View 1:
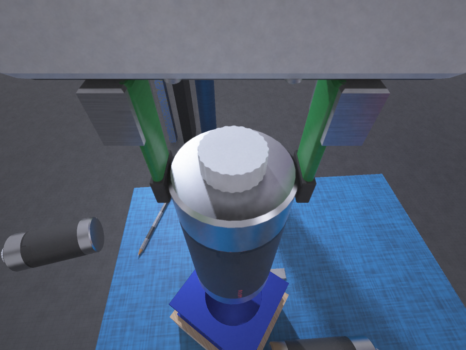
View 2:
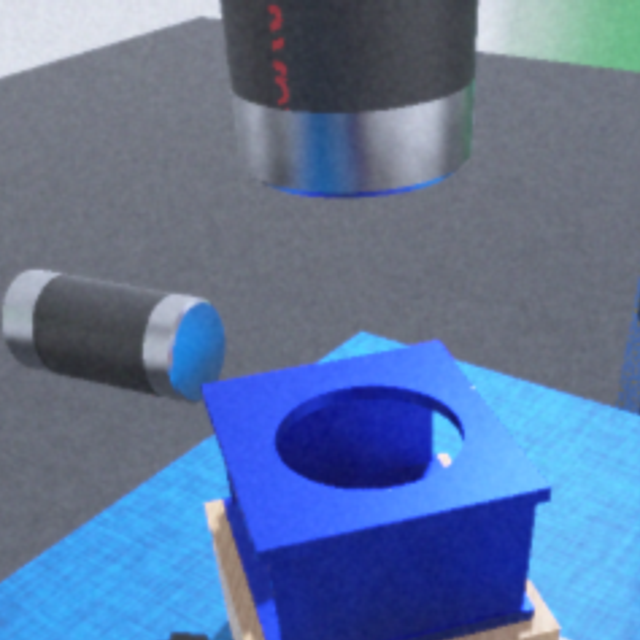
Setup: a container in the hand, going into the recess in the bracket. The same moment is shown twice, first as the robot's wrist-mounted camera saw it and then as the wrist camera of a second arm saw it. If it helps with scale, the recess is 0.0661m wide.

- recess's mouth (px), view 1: (233, 293)
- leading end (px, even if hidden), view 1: (232, 265)
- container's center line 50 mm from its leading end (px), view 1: (232, 240)
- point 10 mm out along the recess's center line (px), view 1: (233, 290)
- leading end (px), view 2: (356, 158)
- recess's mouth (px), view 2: (369, 434)
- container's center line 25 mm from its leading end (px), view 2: (351, 51)
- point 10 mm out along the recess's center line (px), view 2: (368, 408)
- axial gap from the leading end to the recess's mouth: 87.5 mm
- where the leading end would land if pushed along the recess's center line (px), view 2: (367, 433)
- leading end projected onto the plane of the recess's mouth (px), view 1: (232, 293)
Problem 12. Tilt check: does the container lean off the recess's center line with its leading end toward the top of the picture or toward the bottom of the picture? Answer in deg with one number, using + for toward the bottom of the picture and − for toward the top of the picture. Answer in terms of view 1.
0
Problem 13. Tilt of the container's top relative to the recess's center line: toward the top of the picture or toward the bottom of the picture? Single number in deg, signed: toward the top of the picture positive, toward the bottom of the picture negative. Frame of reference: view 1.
0
